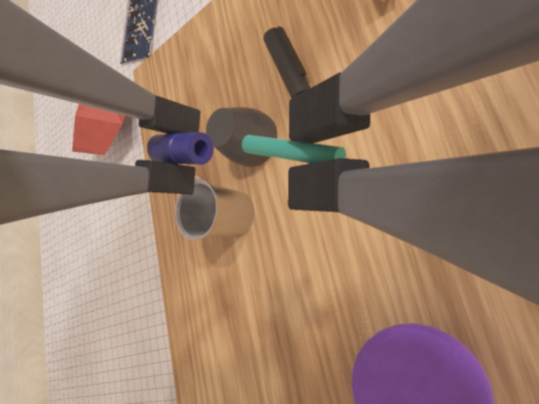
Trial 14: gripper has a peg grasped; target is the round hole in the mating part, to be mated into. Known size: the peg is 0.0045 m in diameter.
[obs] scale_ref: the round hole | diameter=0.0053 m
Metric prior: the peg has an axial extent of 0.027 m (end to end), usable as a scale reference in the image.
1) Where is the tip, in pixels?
(248, 144)
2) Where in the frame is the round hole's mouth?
(201, 148)
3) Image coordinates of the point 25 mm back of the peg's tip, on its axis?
(330, 156)
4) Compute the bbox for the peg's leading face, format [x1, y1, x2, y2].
[242, 135, 254, 152]
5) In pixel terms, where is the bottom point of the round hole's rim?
(201, 157)
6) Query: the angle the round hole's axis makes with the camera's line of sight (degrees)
38 deg
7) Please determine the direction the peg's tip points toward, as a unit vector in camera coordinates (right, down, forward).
[-0.73, -0.20, 0.65]
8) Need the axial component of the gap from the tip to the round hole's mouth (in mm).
24 mm
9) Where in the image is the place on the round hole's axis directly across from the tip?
(257, 148)
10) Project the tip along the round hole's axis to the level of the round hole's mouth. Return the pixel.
(192, 145)
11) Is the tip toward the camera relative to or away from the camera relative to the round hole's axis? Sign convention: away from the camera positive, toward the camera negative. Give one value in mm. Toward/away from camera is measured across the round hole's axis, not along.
-3
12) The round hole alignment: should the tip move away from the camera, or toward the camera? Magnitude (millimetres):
away, 3 mm
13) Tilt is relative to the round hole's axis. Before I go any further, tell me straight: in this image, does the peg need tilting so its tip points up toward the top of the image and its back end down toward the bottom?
No
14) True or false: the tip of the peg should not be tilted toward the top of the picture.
True
